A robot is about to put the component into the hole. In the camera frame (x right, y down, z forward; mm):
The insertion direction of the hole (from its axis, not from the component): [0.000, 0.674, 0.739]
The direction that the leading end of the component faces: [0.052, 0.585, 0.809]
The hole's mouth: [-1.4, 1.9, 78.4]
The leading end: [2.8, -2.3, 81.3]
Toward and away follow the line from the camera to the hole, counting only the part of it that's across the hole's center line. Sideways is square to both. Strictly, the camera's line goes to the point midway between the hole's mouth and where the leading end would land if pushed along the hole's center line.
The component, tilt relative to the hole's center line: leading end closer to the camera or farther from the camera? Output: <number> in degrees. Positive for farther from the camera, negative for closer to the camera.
7
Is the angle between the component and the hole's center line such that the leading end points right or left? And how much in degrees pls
right, 3°
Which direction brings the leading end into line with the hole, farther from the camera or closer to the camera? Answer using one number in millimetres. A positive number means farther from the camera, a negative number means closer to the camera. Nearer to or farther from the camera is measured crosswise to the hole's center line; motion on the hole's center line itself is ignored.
-5.1
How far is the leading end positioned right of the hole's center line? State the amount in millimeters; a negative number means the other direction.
4.1
